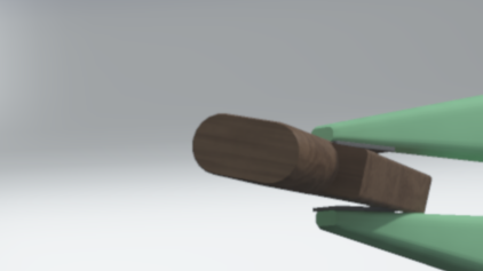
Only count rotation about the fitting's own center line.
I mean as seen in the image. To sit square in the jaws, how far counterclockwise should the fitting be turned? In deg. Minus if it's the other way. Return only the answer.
14.9
